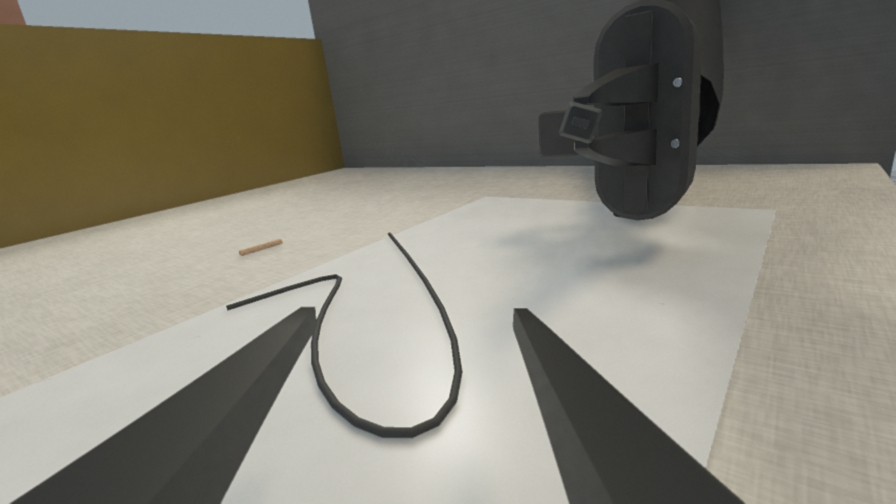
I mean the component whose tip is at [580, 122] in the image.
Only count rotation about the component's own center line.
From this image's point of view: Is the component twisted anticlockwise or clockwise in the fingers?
Clockwise
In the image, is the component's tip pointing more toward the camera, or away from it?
Toward
